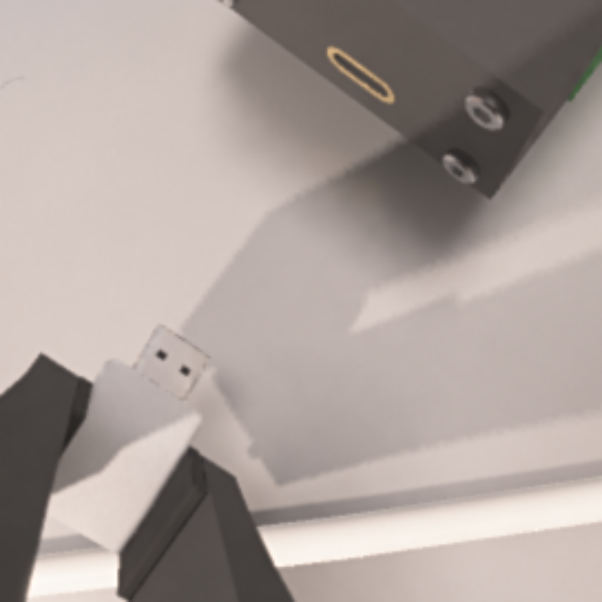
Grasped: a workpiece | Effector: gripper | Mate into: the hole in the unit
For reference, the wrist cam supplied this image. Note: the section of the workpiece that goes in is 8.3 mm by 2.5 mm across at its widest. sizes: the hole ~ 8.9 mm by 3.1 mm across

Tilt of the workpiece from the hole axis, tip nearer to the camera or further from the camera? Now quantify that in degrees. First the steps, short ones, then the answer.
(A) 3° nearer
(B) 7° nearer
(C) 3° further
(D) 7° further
If it were straight, the workpiece would be seen about 88° from end-on
It's seen about 81° from end-on
Its back end leans 88 - 81 = 7° nearer to the camera, so its tip points further from the camera
Answer: D
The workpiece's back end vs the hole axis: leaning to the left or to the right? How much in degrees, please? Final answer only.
5° right
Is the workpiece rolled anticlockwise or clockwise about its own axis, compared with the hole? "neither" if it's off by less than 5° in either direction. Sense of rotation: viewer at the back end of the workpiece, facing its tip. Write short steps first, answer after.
Across its tip, its midline runs from (158, 323) to (210, 358)
Matched to the hole, that would run from (158, 325) to (211, 357)
So it's rolled about 20° clockwise
Answer: Clockwise
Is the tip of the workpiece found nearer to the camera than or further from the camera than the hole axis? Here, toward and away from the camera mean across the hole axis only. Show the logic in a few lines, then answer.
Tip at (184, 341), hole at (361, 75)
Gap along the axis ≈ 39.7 mm
Pushed straight in, it lands at (377, 73)
Its miss has a component of 12.0 px nearer to the camera
Scale that way ≈ 3.19 px/mm
Offset = 12.0 / 3.19 = 3.8 mm
Answer: Nearer
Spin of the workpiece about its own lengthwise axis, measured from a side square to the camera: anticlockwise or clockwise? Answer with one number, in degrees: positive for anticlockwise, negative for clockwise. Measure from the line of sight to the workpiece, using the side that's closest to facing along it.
-8
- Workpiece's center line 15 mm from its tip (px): (125, 440)
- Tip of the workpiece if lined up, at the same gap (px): (174, 334)
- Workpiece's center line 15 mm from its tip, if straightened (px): (117, 434)
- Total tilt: 8°
